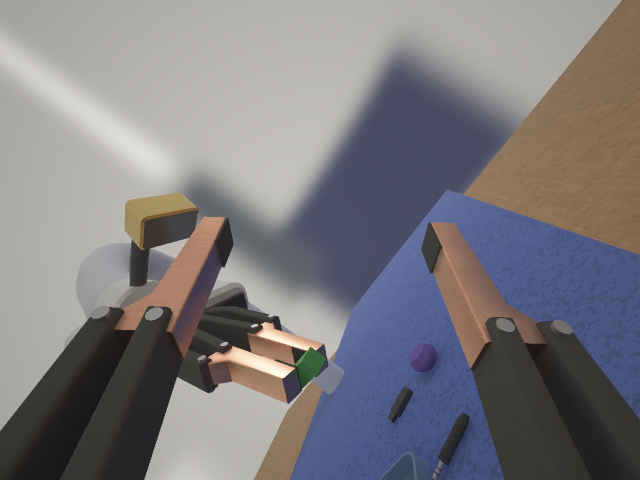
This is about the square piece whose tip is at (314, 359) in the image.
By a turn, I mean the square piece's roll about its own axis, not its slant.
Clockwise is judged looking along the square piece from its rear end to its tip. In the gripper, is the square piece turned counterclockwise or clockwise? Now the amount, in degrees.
15.9° clockwise
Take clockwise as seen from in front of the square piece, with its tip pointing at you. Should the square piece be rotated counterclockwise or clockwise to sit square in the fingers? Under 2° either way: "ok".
Clockwise
